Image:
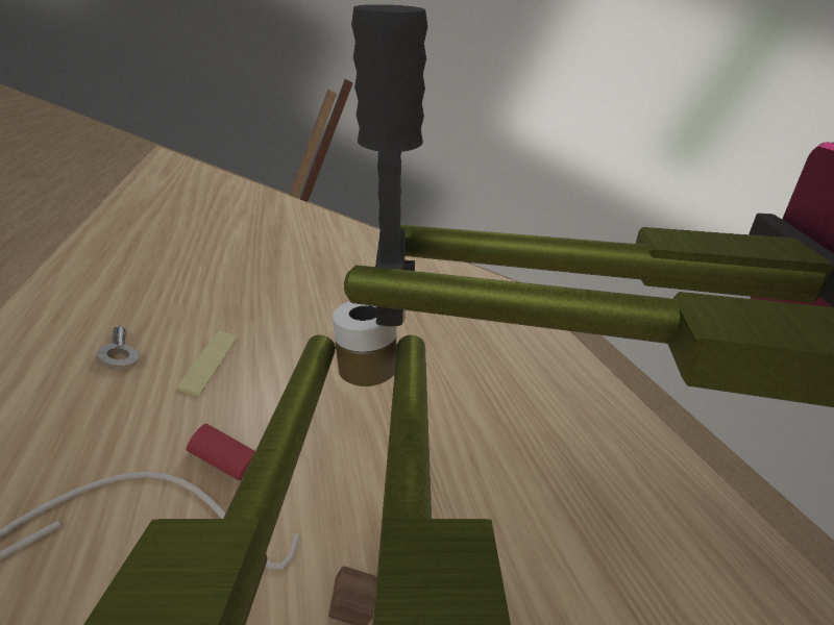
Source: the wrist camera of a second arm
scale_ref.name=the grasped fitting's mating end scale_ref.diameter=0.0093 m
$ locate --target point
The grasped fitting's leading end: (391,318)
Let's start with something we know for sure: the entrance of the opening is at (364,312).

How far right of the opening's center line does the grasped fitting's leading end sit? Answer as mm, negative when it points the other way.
8.7
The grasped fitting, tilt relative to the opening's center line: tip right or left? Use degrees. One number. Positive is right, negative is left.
-0.9
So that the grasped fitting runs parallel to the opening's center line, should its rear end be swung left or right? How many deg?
0.9° left
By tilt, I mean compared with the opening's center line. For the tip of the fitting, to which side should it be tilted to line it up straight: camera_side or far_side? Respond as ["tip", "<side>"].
["tip", "camera_side"]
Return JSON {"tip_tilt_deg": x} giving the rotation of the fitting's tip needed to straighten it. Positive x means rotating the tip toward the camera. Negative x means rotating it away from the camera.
{"tip_tilt_deg": 10.4}
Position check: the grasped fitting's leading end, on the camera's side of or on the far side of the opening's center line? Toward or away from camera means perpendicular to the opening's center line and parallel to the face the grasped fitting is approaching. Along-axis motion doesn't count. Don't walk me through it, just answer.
Camera's side
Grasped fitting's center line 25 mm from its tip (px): (390,251)
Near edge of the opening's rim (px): (364,320)
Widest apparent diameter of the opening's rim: 31 px
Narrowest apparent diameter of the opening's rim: 15 px
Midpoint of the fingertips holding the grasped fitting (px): (371,258)
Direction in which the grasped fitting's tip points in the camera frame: [-0.03, 0.77, 0.64]
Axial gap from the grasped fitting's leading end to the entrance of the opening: 2.0 mm
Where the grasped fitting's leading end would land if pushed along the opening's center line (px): (391,323)
